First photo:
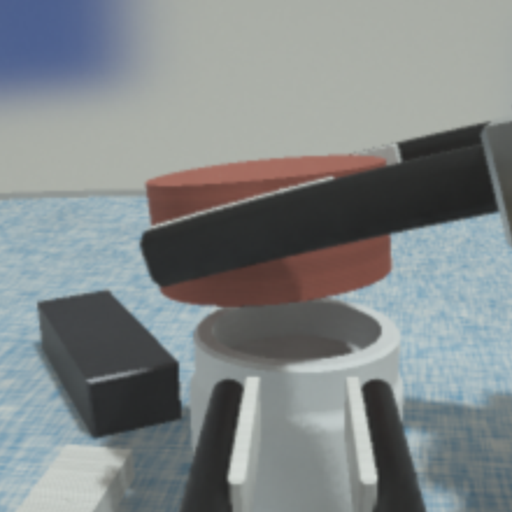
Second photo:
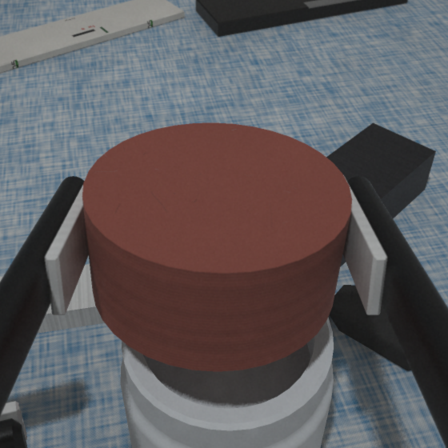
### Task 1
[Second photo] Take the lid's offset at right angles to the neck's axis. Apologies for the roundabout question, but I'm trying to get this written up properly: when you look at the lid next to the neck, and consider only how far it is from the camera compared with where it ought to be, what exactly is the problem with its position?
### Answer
It's too far from the camera

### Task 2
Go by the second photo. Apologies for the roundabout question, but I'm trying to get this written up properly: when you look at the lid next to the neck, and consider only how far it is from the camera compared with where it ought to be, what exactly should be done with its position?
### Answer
Move it closer to the camera

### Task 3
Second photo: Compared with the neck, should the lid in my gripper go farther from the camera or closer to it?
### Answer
It should go closer to the camera.

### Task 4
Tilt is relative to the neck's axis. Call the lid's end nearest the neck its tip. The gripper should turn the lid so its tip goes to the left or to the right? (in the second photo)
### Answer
So the tip goes to the right.

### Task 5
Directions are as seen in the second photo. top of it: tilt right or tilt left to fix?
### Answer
left

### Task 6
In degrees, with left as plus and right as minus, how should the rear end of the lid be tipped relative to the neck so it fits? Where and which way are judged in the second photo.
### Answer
+2°

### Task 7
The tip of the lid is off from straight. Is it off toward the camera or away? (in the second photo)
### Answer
toward

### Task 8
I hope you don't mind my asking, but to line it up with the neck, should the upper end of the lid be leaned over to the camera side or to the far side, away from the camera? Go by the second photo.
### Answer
Camera side

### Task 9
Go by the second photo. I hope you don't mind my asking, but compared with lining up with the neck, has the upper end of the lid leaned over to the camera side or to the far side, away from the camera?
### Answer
Far side

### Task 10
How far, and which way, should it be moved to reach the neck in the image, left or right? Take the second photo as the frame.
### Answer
3 mm right
